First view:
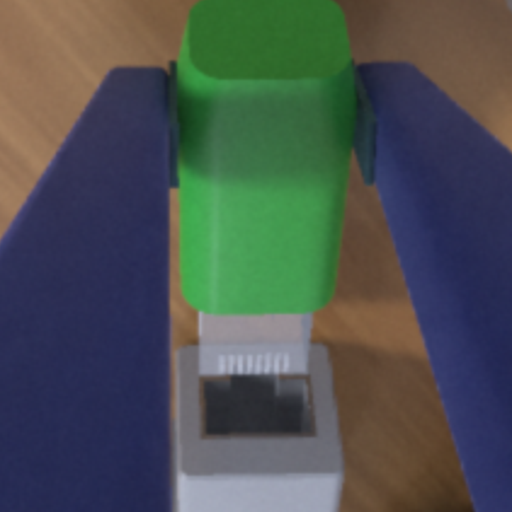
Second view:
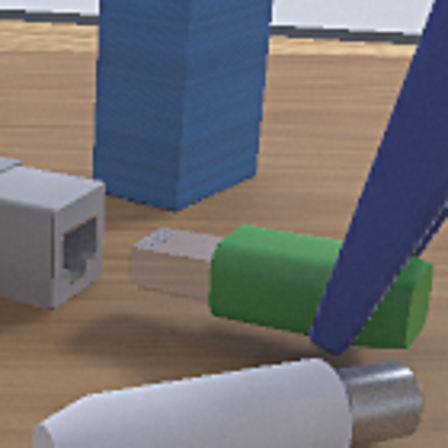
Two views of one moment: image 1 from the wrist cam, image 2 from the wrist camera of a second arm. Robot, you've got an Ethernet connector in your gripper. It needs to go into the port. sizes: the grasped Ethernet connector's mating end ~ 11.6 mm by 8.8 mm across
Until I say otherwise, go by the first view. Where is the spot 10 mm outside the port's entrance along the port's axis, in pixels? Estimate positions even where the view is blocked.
(259, 356)
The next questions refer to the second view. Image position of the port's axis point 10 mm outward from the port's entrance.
(131, 256)
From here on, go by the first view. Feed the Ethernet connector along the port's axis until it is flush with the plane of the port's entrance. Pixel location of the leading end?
(248, 410)
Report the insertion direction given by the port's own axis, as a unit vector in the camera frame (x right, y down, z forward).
[0.01, 0.76, 0.65]
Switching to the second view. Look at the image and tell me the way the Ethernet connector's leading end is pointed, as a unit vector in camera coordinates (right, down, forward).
[-0.87, -0.21, 0.44]
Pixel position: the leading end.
(144, 254)
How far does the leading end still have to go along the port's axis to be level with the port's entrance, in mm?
12 mm
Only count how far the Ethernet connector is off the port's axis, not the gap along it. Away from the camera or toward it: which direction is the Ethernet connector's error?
Away from the camera.
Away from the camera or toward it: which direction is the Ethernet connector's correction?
Toward the camera.
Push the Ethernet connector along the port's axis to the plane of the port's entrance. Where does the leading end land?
(82, 241)
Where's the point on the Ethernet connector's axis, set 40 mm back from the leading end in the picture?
(375, 297)
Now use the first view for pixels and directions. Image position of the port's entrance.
(256, 406)
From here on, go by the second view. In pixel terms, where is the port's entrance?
(79, 245)
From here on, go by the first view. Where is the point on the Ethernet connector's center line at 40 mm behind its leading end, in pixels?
(264, 92)
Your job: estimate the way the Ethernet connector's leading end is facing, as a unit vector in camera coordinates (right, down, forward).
[0.01, 0.75, 0.67]
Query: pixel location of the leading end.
(251, 349)
